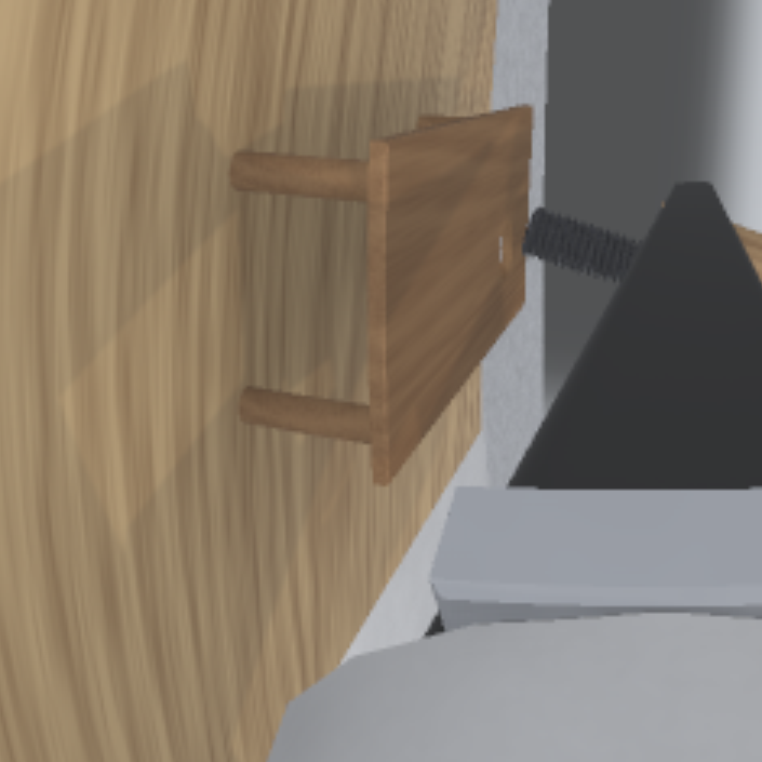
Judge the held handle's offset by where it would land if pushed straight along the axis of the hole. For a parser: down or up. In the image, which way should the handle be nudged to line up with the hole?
down

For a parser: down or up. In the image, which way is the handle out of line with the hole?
up

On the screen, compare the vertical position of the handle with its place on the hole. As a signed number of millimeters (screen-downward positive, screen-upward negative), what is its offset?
-4.0 mm

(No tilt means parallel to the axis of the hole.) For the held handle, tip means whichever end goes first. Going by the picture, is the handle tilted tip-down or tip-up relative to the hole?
tip-up

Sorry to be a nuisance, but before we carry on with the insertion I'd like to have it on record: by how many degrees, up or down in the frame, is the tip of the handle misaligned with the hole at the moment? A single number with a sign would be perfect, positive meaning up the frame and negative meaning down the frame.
+13°

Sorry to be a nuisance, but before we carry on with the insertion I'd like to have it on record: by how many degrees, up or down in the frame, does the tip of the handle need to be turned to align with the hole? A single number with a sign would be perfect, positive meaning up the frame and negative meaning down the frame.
-13°
